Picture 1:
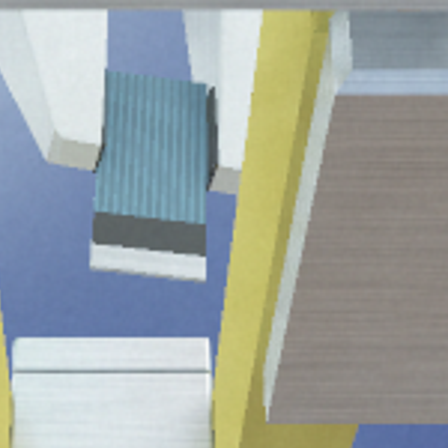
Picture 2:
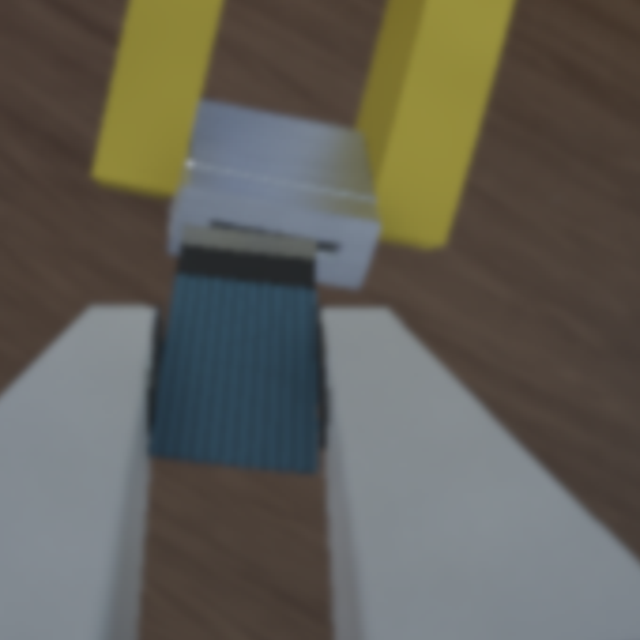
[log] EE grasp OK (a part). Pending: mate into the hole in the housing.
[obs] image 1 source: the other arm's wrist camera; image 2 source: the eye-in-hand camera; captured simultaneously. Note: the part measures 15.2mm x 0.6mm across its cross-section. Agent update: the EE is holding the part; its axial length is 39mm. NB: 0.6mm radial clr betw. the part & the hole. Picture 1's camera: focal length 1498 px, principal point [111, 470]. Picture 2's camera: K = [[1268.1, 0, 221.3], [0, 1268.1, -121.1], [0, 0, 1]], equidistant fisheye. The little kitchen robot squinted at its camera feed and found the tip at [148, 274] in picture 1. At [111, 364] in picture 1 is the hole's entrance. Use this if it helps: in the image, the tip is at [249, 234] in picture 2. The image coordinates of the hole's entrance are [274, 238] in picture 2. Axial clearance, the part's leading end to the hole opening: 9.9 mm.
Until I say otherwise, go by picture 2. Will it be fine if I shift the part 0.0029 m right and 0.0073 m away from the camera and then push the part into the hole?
No. Tilt the part's back end 2.4° right, pivoting on its tip. Turn it 6.9° clockwise, as seen from its back end. Then make that move, and slide it straight in.
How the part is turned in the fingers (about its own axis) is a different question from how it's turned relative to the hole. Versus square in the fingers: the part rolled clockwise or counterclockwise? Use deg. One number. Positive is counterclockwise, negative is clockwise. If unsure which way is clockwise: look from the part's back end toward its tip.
-6.0
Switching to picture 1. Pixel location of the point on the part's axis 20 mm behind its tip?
[152, 167]
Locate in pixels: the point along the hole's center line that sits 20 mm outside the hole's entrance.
[111, 251]
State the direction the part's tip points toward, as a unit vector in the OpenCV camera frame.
[-0.04, 0.81, -0.58]
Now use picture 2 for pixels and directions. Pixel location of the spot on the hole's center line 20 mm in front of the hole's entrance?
[277, 337]
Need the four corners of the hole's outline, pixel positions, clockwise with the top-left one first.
[211, 220], [339, 245], [335, 256], [208, 232]
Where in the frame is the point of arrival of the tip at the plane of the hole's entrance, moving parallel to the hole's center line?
[249, 189]
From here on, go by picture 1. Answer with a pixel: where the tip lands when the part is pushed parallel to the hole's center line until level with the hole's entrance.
[149, 332]
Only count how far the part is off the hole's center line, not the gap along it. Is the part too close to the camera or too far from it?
Too close
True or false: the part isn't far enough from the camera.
True
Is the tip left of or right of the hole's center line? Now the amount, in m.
Right, 0.0048 m
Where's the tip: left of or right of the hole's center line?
Right
